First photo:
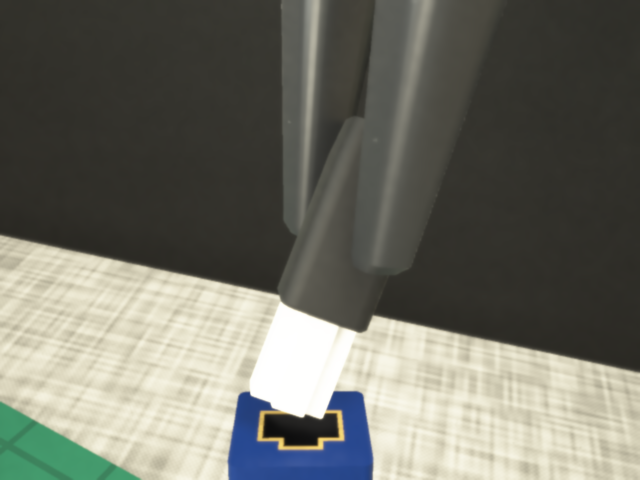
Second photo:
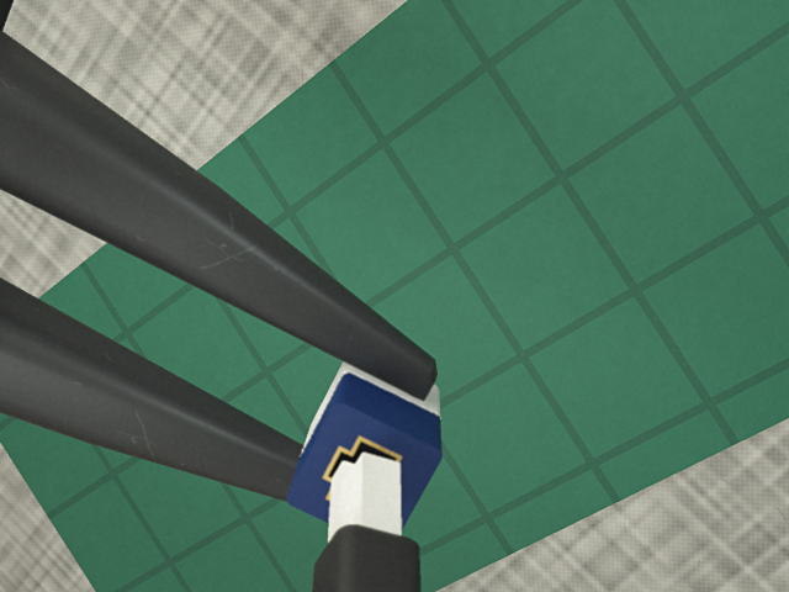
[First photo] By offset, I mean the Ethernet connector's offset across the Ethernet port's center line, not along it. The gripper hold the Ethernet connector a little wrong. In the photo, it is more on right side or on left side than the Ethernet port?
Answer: Left side
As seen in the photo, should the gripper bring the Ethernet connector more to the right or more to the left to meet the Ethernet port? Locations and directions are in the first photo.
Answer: It should bring it more to the right.
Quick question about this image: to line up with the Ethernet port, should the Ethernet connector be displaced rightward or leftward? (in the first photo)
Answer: It should be displaced rightward.
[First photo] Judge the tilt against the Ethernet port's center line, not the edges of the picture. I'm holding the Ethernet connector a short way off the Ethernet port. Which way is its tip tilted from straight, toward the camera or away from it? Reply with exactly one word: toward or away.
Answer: toward
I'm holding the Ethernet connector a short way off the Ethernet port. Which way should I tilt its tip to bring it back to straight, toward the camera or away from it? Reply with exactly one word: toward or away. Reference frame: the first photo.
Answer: away
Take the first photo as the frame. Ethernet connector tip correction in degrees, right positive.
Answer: 21
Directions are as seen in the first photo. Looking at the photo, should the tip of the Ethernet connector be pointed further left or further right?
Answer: It should be pointed further right.
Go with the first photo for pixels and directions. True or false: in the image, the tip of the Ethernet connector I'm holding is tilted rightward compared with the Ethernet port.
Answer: False
